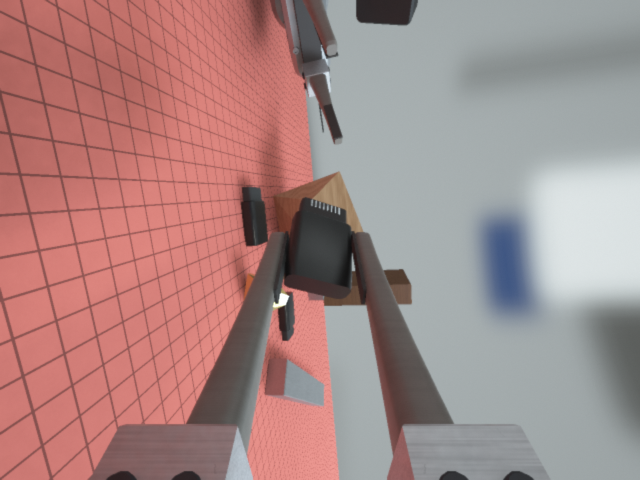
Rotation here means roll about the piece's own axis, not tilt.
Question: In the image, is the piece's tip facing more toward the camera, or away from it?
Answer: away
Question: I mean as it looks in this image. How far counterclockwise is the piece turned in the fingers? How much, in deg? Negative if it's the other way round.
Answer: -21
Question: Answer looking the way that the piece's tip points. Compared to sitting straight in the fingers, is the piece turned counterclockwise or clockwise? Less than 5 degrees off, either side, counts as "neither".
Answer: clockwise
